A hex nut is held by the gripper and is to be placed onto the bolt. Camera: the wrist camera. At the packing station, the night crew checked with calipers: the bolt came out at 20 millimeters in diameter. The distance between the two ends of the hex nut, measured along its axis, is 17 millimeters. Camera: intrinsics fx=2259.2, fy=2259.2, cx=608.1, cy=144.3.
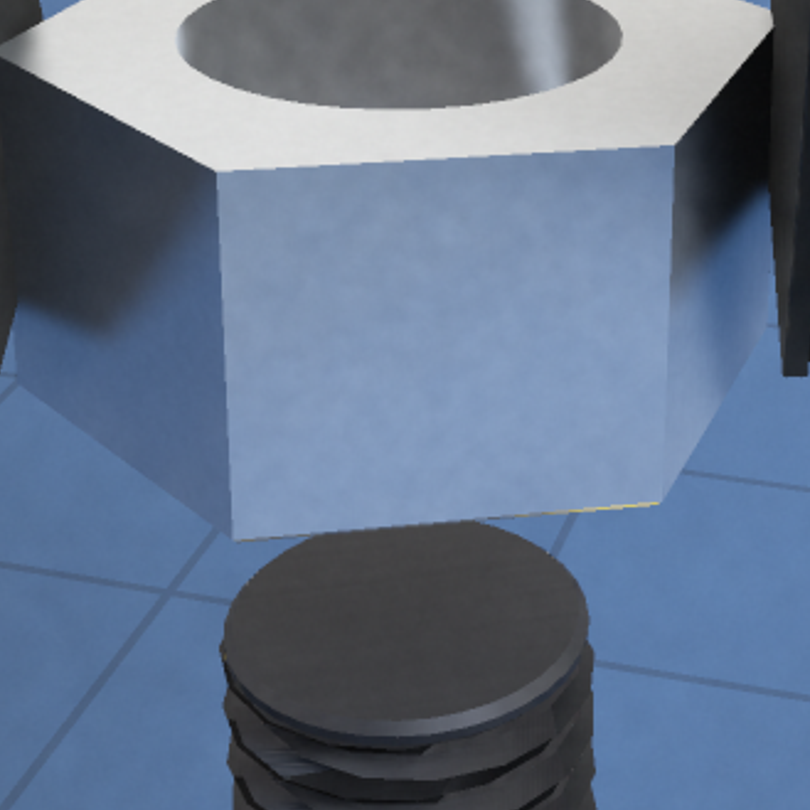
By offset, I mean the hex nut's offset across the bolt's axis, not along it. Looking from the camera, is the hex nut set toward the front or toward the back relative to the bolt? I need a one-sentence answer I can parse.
It is set toward the front.
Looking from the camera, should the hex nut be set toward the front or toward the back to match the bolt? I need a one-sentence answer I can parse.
It should be set toward the back.
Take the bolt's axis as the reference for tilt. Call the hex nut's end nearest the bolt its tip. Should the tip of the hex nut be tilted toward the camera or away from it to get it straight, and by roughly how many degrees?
Away from the camera, 2°
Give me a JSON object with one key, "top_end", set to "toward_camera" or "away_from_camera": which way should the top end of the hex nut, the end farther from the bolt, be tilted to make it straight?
{"top_end": "toward_camera"}
